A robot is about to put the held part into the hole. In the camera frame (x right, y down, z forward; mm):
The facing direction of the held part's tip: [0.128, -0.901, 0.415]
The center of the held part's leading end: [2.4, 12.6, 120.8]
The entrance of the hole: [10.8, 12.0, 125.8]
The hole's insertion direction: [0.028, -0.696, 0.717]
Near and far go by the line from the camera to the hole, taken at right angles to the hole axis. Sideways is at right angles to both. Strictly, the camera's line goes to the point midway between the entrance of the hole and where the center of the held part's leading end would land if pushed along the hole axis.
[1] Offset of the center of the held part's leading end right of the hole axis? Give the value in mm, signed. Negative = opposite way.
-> -8

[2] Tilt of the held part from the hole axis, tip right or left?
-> right

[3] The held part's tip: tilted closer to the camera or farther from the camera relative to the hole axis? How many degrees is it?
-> 21 degrees closer

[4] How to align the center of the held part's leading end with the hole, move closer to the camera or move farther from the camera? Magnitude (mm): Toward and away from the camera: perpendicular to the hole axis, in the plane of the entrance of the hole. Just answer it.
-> 3 mm farther
